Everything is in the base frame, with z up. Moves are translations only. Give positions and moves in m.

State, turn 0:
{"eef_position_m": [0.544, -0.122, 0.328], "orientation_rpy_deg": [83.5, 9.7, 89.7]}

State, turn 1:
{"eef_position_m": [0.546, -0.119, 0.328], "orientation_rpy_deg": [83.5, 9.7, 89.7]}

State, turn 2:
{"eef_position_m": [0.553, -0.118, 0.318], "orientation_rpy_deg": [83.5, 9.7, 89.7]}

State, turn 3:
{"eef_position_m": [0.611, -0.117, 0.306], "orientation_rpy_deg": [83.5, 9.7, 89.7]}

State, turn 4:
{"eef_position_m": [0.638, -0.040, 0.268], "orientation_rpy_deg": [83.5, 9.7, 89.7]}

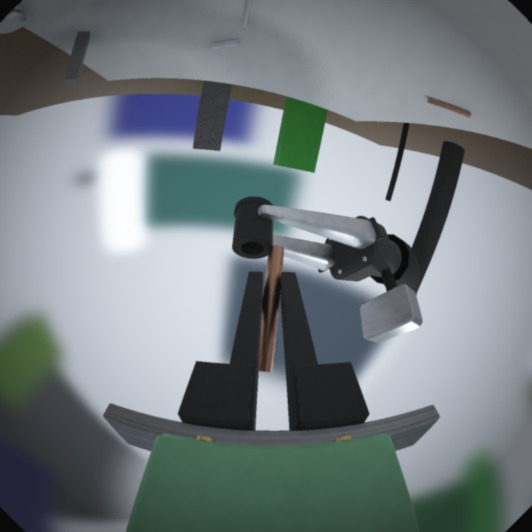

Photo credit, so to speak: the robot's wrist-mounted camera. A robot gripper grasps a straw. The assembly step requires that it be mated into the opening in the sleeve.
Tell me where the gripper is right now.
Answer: [0.638, -0.040, 0.268]

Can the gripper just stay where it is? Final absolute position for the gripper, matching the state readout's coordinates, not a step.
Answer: [0.638, -0.040, 0.268]
